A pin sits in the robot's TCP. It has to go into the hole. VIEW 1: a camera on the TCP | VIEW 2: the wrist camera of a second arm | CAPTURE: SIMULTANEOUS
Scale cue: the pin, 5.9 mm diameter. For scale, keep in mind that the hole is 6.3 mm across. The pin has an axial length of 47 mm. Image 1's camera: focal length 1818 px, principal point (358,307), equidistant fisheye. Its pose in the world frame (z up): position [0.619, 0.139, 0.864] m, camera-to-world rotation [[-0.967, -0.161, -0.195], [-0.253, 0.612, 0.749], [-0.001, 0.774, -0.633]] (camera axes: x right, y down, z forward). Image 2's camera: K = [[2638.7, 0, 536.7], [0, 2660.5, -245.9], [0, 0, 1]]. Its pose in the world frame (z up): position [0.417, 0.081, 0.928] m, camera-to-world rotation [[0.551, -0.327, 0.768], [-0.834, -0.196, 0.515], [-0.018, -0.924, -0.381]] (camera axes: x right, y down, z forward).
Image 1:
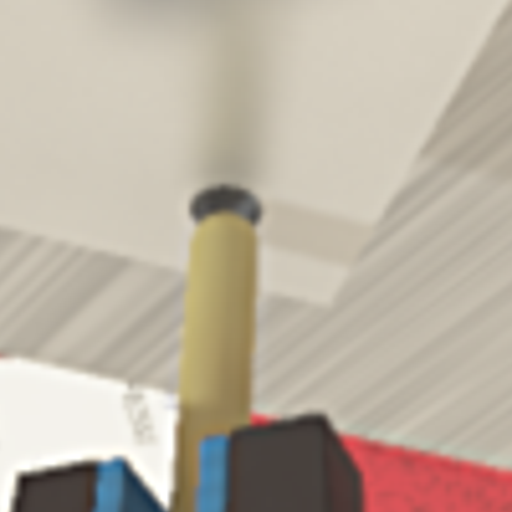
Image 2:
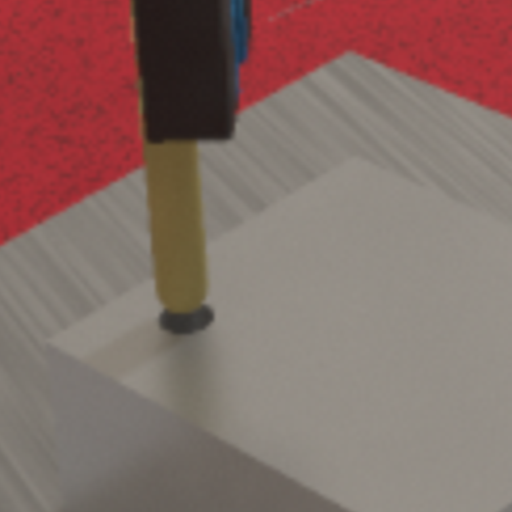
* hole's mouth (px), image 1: (226,210)
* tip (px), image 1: (226,222)
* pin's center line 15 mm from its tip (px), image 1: (217,362)
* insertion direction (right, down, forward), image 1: [0.00, -0.77, 0.63]
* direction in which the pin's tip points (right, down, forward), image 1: [0.00, -0.78, 0.63]
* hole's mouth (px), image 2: (186,317)
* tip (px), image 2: (183,308)
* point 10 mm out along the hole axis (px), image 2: (180,240)
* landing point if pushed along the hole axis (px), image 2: (184,318)
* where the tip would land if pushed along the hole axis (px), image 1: (226,211)
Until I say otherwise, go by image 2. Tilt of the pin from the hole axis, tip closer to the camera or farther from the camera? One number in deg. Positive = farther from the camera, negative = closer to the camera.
-0.1
